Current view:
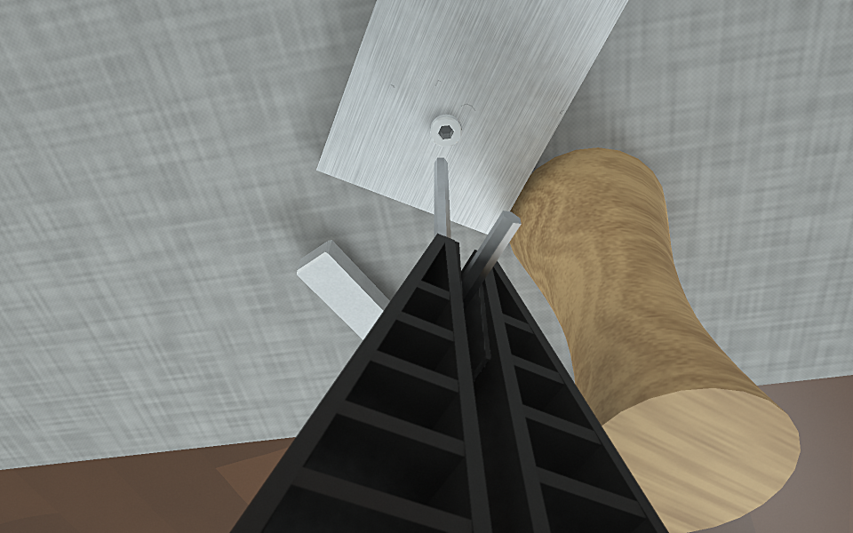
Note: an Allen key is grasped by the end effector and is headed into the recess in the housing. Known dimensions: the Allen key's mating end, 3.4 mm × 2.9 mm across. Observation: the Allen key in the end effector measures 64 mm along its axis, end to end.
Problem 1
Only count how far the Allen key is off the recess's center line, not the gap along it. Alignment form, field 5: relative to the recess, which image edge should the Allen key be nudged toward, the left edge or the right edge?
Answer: Right edge
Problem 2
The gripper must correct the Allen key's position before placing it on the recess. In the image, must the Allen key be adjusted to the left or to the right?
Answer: To the right
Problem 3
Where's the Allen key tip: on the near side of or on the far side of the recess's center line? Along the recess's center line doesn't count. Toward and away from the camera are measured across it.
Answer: far side
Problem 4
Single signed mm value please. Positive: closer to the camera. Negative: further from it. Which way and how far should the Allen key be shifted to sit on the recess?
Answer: 4
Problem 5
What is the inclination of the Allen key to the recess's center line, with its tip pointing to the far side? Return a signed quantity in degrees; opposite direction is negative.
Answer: 0.0
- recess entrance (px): x=446, y=132
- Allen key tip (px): x=440, y=162
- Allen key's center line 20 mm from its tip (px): x=441, y=200
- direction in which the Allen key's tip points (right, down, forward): [0.01, -0.55, 0.83]
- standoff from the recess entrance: 9 mm
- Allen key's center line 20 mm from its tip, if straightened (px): x=441, y=200
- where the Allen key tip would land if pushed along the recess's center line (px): x=440, y=148
